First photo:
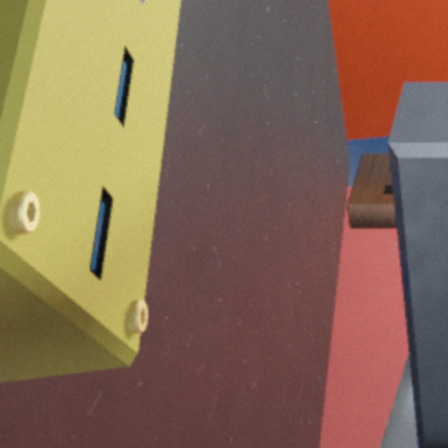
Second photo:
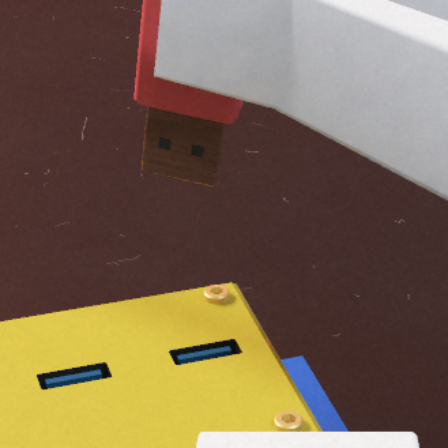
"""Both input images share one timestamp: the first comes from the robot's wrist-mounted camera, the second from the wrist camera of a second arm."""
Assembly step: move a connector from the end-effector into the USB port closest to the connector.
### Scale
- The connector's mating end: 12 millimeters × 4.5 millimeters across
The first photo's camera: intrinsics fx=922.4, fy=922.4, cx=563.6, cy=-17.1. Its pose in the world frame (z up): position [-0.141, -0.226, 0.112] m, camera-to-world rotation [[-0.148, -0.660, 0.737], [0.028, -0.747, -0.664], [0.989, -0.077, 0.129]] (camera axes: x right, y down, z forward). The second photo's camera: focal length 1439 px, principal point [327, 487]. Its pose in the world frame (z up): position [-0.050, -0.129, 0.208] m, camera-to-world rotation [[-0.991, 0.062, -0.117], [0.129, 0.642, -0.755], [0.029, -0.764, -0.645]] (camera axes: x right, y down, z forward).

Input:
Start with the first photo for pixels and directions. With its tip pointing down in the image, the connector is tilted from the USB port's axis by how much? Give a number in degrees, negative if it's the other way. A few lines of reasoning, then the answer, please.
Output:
Tip at [355, 189]
10 mm back along its center line: [423, 189]
If it were straight, that would be at [424, 182]
The difference has a component of 7.1 px down in the image
At about 6.91 px/mm, that's 7.1 / 6.91 = 1.0 mm
Its tail end leans asin(1.0 / 10) = 6° that way, so its tip points up in the image
=> -6
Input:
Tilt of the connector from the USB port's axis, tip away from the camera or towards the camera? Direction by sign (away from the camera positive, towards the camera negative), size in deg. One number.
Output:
6
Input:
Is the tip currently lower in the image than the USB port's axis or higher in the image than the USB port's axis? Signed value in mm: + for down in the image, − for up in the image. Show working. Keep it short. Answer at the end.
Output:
Tip at [355, 189], USB port at [101, 232]
Gap along the axis ≈ 34.6 mm
Pushed straight in, it lands at [107, 215]
Its miss has a component of 16.3 px up in the image
Scale that way ≈ 7.3 px/mm
Offset = 16.3 / 7.3 = 2.2 mm
=> -2.2
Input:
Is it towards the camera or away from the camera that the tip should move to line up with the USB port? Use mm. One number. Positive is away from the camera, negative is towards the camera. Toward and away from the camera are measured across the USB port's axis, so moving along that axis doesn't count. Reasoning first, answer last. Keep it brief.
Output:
The first photo: tip at [355, 189], USB port at [101, 232]
The second photo: tip at [180, 173], USB port at [205, 351]
Let g be the gap along the axis, d the offset away from the first photo's camera, and s the offset downward in the first photo
s ≈ -2.2 mm
In the first photo it looks 33.4 mm out along the axis: 0.94 g + 0.34 d = 33.4
In the second photo it looks -3.1 mm across the axis (right is positive): -0.63 d + 0.78 s = -3.1
Solving: g = 34.7 mm, d = 2.2 mm
=> -2.2
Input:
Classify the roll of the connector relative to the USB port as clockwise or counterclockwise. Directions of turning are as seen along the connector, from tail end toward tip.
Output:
clockwise
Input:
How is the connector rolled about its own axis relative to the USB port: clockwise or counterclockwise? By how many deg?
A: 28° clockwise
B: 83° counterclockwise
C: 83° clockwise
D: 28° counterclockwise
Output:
A
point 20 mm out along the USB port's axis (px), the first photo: [250, 216]
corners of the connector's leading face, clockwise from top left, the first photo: [362, 152], [364, 176], [349, 229], [345, 205]
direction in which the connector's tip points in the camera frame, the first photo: [-1.00, 0.00, -0.01]
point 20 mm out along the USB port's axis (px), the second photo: [202, 253]
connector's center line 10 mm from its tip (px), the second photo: [187, 116]
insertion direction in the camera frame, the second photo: [-0.03, 0.76, 0.64]
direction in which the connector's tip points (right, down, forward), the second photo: [-0.17, 0.75, 0.64]
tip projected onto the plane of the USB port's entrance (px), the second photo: [187, 351]
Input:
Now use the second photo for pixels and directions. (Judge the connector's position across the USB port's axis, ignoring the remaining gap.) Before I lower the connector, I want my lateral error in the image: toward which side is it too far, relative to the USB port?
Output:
The left.
